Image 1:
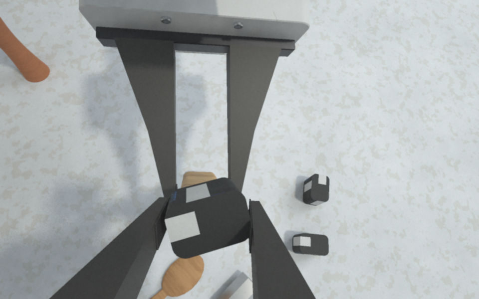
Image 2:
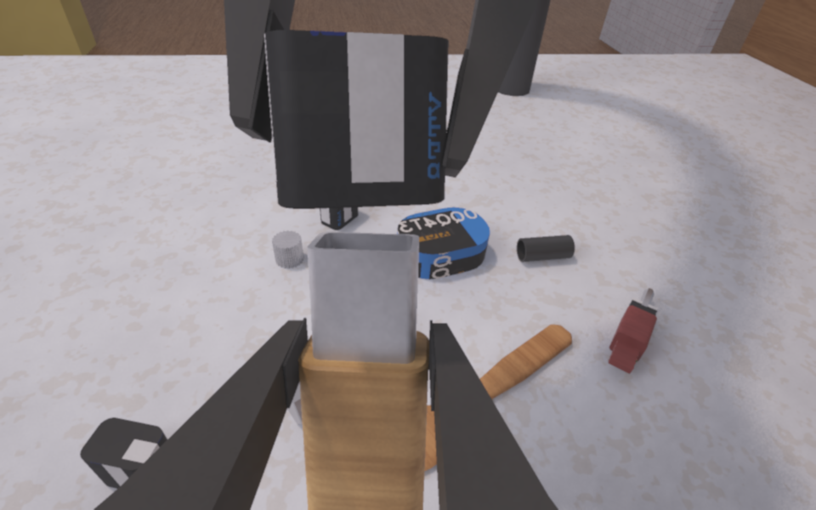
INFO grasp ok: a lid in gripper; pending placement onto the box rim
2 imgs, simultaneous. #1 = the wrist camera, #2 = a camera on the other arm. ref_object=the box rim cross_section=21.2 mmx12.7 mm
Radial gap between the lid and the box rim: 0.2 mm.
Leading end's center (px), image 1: (205, 203)
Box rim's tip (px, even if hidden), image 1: (205, 223)
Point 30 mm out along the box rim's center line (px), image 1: (209, 251)
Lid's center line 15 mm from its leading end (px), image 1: (207, 215)
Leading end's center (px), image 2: (360, 197)
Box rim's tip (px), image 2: (365, 241)
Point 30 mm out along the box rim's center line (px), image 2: (364, 82)
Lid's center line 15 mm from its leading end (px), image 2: (358, 104)
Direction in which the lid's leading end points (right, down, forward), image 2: [0.00, 0.96, 0.29]
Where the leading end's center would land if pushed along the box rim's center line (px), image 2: (361, 260)
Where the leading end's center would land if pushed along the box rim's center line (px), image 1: (204, 197)
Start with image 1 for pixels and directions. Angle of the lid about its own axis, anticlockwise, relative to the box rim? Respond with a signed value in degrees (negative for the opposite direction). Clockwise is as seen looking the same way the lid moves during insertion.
+15
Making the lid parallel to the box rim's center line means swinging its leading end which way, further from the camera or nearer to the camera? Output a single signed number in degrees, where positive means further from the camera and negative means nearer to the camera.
+2
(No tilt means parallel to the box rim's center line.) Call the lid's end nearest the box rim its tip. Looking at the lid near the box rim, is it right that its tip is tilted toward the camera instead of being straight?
Yes
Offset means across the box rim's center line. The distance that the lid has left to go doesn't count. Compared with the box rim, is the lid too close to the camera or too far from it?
Too close
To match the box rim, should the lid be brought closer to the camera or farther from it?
Farther
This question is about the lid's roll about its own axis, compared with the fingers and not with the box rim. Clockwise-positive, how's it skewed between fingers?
-15°
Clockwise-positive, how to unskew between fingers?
+15°
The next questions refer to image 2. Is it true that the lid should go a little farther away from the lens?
Yes
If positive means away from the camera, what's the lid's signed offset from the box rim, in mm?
-12 mm
